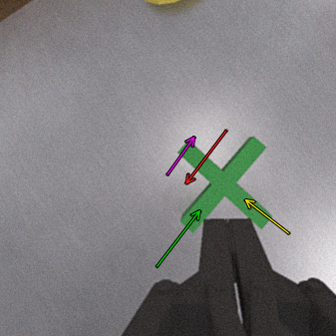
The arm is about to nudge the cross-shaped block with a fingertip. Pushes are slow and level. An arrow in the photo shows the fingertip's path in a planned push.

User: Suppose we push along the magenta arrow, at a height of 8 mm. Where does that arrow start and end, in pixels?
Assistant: From (167, 174) to (194, 137)

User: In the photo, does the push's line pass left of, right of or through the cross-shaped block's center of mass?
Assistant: Left of it

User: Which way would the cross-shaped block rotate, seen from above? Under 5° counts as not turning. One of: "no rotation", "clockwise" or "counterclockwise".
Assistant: clockwise
